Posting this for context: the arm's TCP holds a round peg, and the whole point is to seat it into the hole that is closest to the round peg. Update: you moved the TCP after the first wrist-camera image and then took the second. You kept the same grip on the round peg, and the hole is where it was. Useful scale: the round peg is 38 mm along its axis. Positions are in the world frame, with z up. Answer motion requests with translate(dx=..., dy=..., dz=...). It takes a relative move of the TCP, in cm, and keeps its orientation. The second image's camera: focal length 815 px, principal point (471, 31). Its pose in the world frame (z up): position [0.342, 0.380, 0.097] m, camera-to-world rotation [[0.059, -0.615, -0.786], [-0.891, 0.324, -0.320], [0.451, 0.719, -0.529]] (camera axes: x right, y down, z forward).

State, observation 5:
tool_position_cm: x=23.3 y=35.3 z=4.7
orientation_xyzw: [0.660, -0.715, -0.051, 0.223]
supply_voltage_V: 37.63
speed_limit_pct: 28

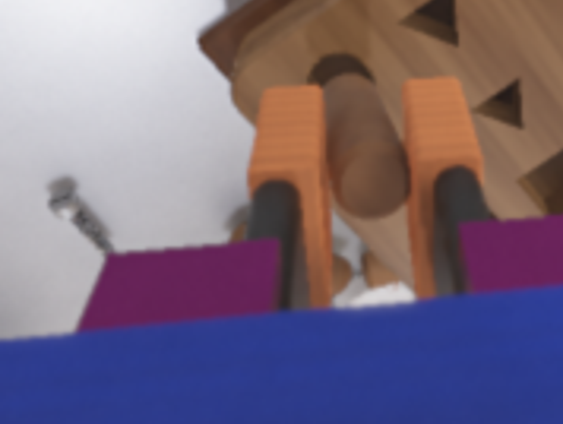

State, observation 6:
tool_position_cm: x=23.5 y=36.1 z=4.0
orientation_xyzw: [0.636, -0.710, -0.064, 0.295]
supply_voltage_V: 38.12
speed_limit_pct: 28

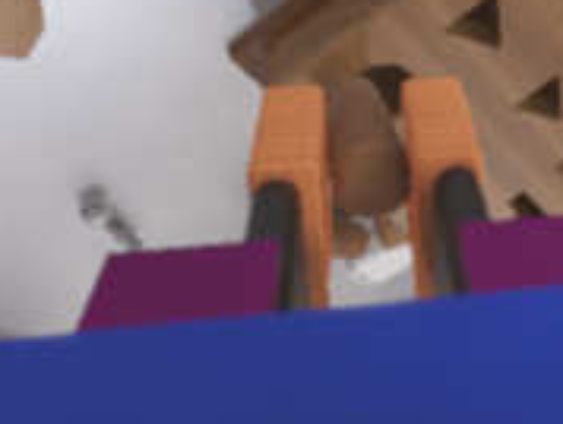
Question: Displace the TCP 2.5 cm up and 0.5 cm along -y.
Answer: translate(dx=0.0, dy=-0.5, dz=2.5)

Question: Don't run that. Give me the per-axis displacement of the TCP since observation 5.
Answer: x=0.2 y=0.8 z=-0.7
